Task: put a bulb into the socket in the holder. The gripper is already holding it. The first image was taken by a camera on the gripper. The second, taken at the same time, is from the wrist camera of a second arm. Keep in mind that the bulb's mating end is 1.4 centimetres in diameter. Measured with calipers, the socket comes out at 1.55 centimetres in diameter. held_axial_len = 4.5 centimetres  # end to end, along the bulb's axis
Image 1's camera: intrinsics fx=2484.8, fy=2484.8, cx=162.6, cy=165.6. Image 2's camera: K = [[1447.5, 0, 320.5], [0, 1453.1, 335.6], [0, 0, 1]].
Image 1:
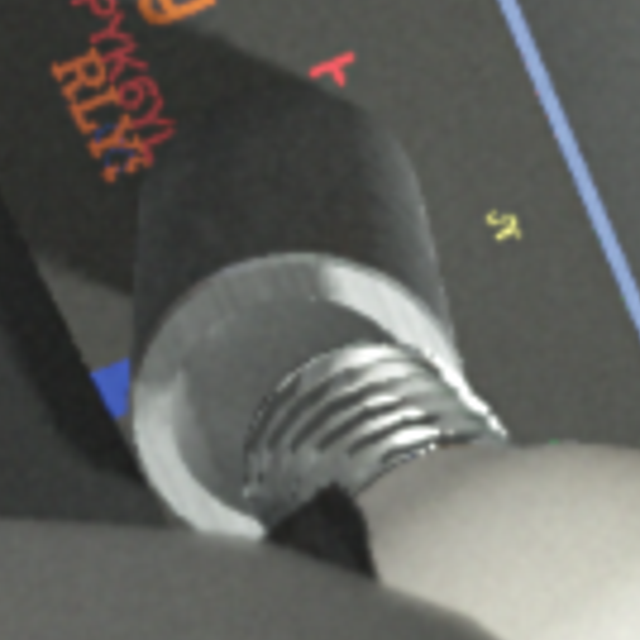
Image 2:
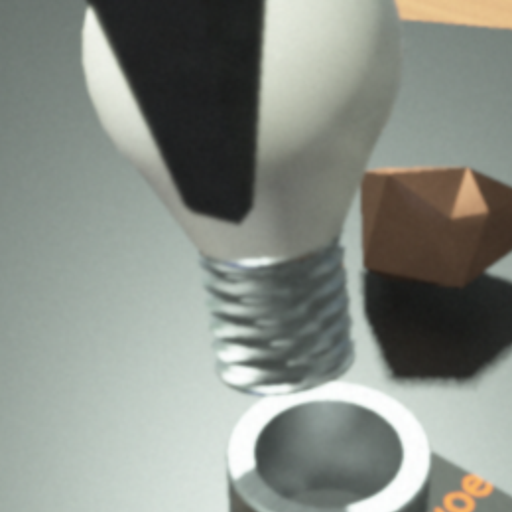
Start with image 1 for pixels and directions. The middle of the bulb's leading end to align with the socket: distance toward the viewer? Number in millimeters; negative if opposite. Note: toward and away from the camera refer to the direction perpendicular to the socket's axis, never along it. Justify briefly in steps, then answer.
Image 1: leading end at [353, 445], socket at [296, 413]
Image 2: leading end at [286, 365], socket at [328, 450]
Let g be the gap along the axis, d the offset away from image 1's camera, and s the offset to the right in image 1
s ≈ 3.1 mm
In image 1 it looks 2.0 mm out along the axis: 0.44 g + 0.9 d - 0.02 s = 2.0
In image 2 it looks 8.2 mm out along the axis: 0.7 g + 0.4 d + 0.59 s = 8.2
Solving: g = 10.8 mm, d = -3.0 mm
Answer: -3.0
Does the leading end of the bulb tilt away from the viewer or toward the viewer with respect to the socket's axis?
toward
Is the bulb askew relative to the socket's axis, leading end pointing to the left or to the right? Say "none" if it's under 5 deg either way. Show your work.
Leading end at [353, 445]
20 mm back along its center line: [491, 628]
If it were straight, that would be at [378, 631]
The difference has a component of 114.1 px to the right
At about 20.39 px/mm, that's 114.1 / 20.39 = 5.6 mm
Its tail end leans asin(5.6 / 20) = 16° that way, so its leading end points to the left
Answer: left
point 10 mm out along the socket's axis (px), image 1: [303, 490]
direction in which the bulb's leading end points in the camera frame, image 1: [-0.27, -0.35, 0.90]
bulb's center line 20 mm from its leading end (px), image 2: [260, 168]
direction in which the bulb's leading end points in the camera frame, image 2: [0.11, 0.89, 0.43]
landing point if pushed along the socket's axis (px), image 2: [287, 444]
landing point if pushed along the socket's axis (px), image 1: [342, 364]
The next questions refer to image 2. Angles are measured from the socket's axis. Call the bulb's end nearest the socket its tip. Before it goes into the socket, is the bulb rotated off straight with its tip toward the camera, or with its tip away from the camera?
It's rotated with its tip toward the camera.
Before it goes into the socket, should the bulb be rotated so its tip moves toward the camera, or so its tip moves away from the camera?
It should be rotated so its tip moves away from the camera.
